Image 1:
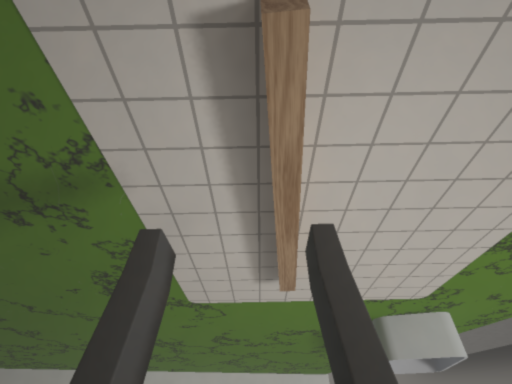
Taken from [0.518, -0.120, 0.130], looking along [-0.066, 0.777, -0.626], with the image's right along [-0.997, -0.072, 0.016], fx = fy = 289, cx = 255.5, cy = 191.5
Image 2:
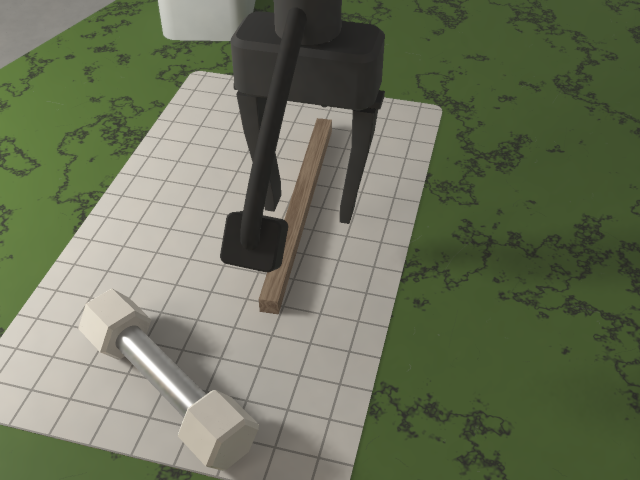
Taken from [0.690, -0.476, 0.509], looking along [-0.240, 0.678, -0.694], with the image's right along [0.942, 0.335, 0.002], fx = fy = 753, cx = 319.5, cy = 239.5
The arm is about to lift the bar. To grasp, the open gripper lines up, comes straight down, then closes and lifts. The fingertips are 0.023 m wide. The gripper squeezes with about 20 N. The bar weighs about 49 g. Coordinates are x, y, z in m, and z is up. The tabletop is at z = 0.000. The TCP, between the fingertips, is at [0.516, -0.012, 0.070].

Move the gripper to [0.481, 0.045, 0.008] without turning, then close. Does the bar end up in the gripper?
Yes
